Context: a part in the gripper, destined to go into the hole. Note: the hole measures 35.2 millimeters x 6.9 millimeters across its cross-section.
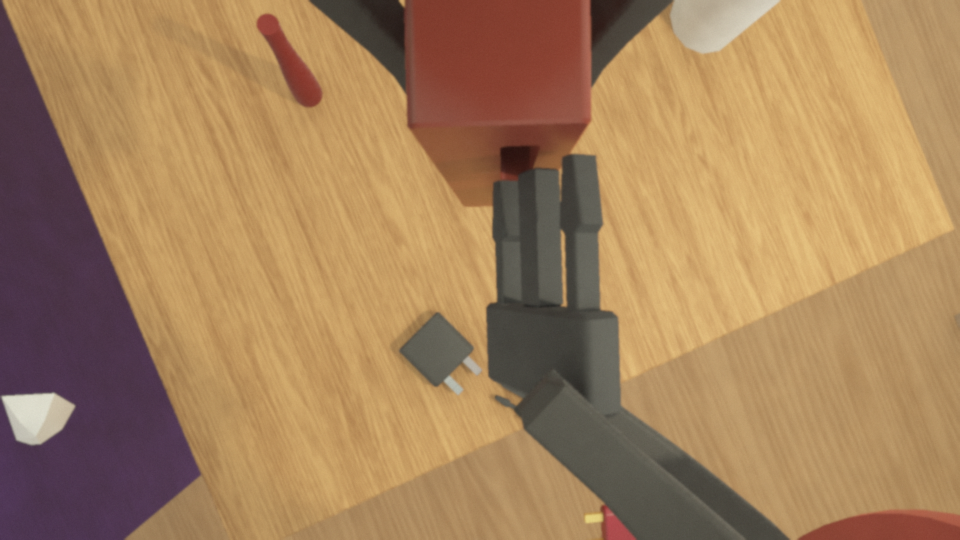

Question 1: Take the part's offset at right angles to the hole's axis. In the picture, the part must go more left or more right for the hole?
More left

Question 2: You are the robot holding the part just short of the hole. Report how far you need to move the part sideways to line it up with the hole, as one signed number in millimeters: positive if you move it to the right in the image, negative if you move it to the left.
-4 mm

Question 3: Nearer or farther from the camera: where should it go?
farther

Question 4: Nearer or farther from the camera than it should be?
nearer
